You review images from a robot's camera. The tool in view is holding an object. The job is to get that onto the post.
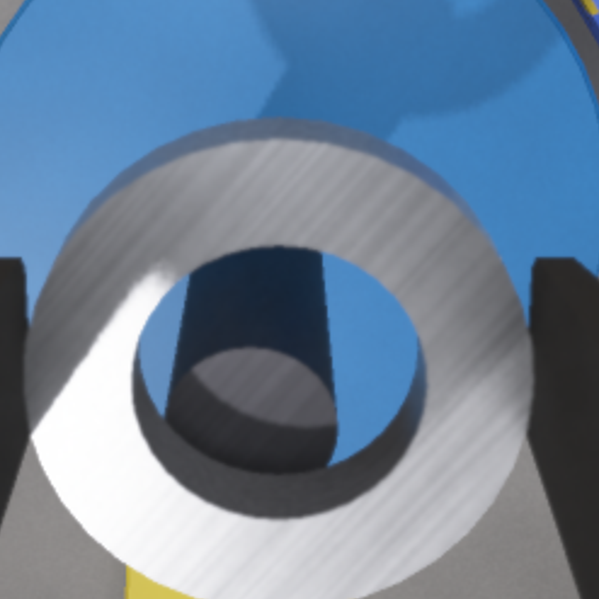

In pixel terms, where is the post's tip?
(250, 429)
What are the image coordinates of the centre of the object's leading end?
(278, 348)
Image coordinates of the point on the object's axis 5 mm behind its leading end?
(278, 371)
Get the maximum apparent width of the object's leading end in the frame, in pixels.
476
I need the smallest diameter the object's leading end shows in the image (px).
440
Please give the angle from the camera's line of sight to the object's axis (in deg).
22.6
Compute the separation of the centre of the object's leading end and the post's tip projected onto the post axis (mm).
1
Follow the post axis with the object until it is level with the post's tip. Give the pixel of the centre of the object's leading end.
(278, 344)
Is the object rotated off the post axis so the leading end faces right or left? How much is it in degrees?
0.1 degrees left
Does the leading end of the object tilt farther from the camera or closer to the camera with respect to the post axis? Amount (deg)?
0.2 degrees farther
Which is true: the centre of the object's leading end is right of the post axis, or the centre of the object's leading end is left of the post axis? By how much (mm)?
2 mm right
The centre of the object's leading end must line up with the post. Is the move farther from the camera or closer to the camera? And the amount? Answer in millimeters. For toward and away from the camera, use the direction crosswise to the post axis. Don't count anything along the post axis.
8 mm farther
